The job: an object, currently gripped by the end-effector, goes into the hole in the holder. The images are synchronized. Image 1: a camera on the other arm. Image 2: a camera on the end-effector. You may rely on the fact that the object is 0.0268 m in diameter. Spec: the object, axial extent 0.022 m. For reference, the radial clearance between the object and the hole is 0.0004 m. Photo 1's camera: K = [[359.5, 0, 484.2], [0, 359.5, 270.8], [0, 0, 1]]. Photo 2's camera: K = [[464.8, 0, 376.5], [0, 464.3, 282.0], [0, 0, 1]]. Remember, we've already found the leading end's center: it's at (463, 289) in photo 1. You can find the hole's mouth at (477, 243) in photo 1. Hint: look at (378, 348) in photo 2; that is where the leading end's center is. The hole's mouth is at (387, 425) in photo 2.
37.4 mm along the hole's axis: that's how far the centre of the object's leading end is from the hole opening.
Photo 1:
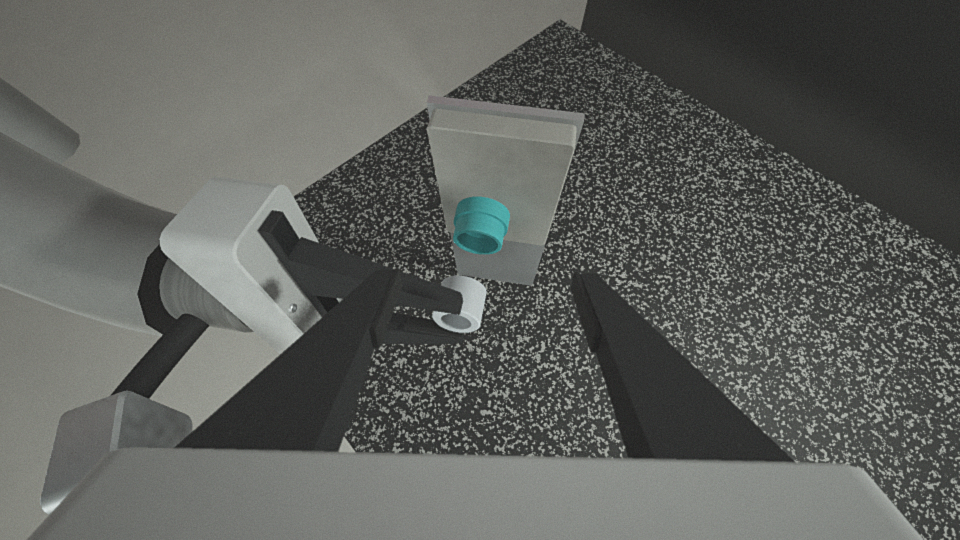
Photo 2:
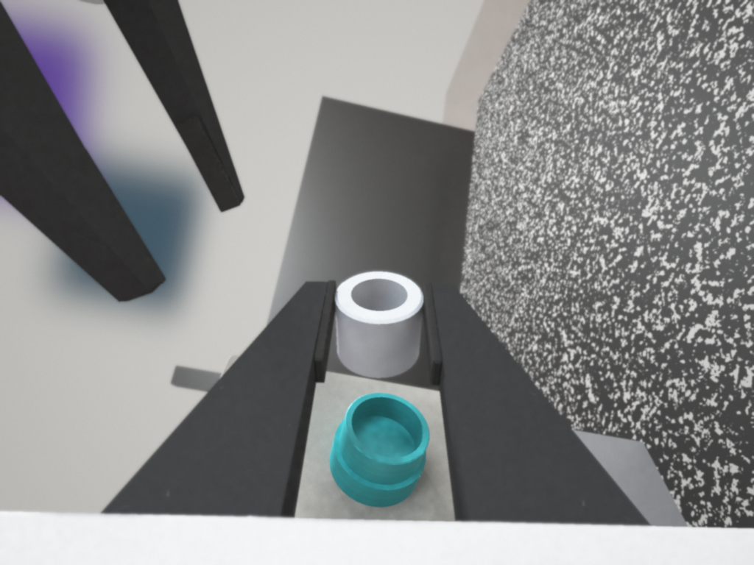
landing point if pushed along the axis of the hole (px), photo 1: (475, 233)
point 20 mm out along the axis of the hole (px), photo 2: (400, 388)
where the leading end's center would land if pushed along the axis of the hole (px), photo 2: (356, 422)
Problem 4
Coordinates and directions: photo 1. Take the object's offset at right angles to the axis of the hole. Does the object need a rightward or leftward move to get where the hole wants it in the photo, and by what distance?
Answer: Rightward, 2.6 mm
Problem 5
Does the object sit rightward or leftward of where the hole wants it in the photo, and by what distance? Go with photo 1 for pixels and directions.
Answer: Leftward, 2.6 mm
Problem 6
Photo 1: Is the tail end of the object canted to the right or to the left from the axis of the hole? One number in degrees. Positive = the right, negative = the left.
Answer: -2
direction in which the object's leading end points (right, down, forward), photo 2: [-0.01, 0.83, 0.55]
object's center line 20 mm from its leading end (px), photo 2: (379, 298)
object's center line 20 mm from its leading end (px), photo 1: (456, 319)
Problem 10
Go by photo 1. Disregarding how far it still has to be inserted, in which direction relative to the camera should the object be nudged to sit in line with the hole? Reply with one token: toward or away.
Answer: away
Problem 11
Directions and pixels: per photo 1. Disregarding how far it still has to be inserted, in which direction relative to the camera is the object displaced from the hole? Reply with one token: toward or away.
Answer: toward
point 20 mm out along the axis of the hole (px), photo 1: (471, 270)
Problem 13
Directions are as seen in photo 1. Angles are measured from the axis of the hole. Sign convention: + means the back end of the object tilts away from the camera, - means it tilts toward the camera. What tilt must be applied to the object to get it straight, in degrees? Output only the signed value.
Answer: +11
